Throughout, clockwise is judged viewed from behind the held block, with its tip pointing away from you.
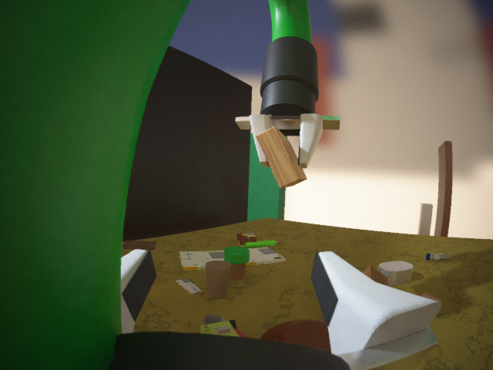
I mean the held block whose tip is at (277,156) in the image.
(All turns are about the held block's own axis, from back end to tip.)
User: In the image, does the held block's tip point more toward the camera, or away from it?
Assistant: toward

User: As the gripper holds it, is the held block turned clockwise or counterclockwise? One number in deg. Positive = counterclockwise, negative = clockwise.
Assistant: -27.9
